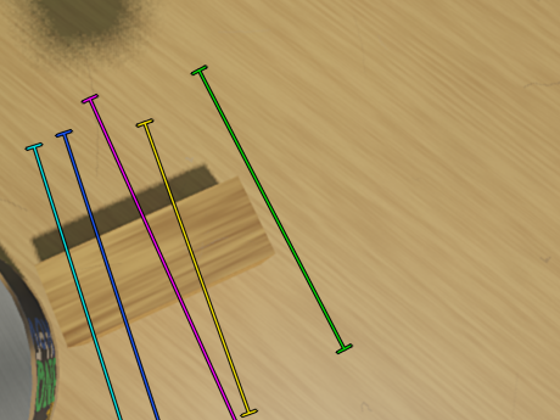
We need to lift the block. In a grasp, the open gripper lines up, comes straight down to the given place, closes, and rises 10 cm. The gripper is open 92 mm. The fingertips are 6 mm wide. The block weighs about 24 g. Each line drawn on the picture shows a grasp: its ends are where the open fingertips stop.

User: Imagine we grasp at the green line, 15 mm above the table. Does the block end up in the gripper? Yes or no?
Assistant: No
